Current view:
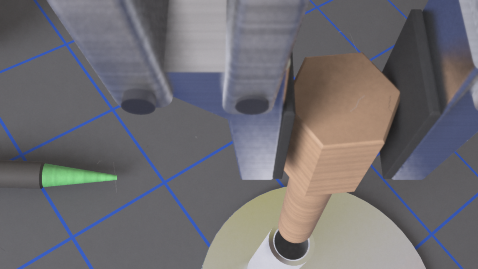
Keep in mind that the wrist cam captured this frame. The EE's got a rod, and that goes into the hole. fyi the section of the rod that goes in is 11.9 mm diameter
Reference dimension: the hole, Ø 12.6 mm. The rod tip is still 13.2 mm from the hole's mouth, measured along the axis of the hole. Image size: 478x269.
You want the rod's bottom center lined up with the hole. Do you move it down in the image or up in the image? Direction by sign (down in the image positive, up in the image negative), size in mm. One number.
1.6

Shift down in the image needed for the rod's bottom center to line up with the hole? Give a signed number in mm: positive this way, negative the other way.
1.6

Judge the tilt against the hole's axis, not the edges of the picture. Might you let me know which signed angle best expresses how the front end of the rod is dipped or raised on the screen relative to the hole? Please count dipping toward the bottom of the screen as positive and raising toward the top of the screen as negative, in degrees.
-4°

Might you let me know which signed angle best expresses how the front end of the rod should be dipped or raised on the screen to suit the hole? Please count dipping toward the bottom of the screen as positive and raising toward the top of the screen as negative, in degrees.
+4°

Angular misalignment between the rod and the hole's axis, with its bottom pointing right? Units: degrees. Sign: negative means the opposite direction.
10

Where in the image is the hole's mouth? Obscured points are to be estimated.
(291, 242)

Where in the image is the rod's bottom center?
(295, 225)

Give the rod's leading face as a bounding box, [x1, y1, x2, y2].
[278, 208, 313, 243]

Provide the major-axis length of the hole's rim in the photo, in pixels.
36 px

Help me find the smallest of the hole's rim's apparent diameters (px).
32 px

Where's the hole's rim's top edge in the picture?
(290, 225)

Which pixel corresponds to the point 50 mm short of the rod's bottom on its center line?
(315, 172)

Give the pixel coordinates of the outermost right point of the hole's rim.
(308, 242)

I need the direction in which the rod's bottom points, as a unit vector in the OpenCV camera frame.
[0.00, 0.43, 0.90]

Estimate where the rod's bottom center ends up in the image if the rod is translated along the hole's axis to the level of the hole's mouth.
(286, 237)

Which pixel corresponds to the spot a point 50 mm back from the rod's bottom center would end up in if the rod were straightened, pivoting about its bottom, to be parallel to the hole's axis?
(347, 161)
